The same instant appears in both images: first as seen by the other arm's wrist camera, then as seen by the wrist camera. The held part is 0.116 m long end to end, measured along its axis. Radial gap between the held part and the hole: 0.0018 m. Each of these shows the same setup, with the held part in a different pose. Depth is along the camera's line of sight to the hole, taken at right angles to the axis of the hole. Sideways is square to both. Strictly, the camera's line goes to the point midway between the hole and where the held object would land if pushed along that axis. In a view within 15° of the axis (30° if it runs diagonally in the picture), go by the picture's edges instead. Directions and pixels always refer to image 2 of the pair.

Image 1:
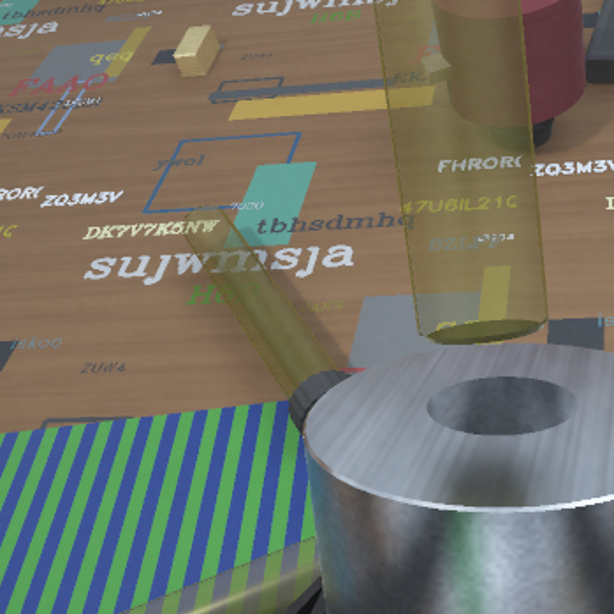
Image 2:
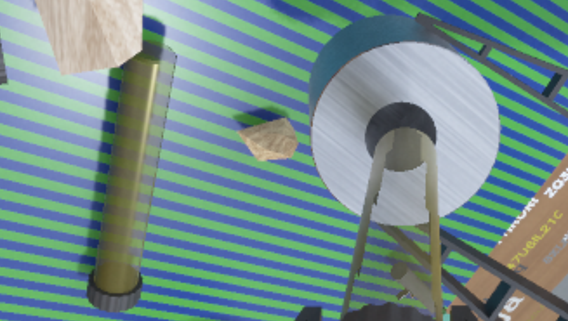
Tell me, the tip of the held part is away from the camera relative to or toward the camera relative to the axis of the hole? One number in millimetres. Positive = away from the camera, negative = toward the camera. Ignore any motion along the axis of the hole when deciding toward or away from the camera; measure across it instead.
+2
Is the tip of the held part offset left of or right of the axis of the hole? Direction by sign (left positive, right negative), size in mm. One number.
+1
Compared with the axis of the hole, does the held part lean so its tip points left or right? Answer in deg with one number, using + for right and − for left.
+8
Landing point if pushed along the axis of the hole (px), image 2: (400, 145)
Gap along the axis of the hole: 11 mm

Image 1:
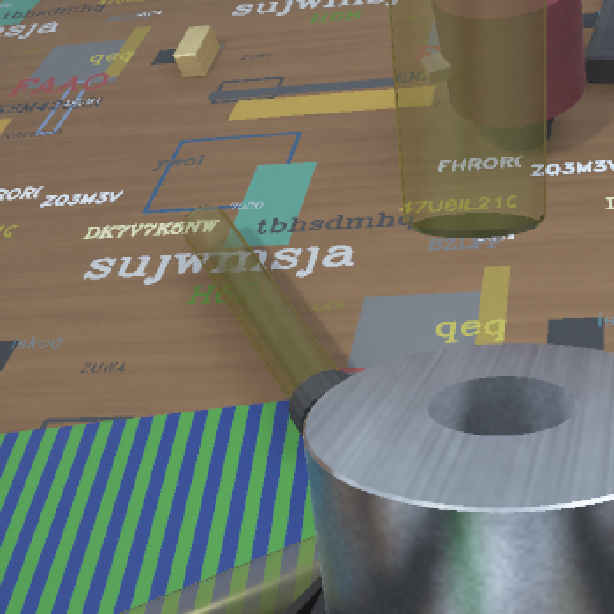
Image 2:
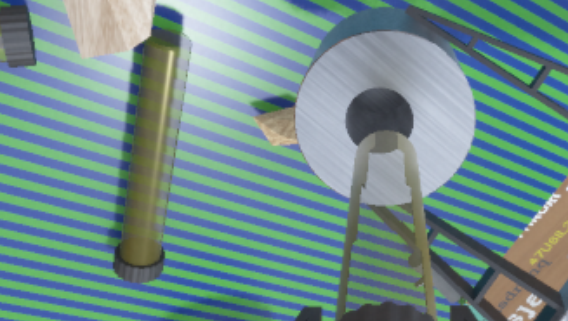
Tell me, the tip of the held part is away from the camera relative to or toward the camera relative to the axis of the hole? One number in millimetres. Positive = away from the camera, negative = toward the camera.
+4
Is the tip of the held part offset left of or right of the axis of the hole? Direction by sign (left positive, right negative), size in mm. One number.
-2
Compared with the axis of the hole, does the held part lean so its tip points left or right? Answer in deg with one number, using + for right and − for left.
0
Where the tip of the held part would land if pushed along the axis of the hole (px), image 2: (386, 135)
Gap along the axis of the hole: 26 mm

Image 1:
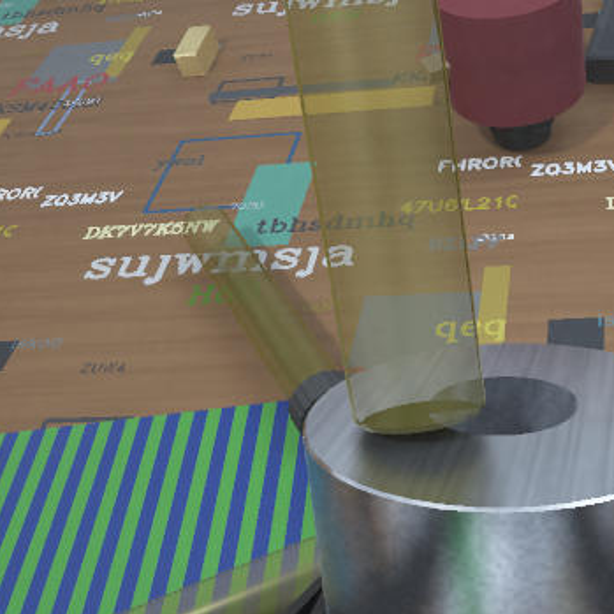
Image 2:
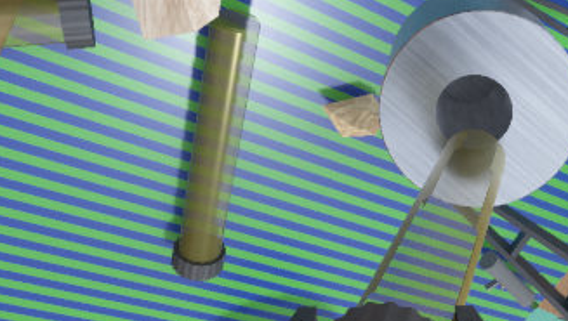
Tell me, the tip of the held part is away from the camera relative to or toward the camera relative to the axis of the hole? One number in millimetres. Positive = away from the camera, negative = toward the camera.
+13
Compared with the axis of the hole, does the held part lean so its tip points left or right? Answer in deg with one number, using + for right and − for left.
+10
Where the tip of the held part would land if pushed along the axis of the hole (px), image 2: (474, 157)
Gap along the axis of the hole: 1 mm
